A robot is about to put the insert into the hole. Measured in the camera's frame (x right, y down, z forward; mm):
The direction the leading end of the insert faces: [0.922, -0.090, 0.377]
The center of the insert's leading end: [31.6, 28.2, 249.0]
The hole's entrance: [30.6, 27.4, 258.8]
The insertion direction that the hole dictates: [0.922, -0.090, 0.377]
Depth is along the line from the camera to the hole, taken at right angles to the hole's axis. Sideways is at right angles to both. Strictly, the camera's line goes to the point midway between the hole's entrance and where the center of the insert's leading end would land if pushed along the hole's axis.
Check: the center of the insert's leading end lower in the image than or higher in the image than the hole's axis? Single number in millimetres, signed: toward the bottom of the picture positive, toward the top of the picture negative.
+2.1

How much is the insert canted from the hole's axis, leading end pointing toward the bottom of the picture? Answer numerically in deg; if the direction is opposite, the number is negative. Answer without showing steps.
0

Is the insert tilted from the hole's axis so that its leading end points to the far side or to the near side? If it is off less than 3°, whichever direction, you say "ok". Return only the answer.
ok

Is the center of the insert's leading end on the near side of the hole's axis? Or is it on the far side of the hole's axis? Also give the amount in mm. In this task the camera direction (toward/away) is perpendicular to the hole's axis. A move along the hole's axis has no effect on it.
Near side, 9.2 mm
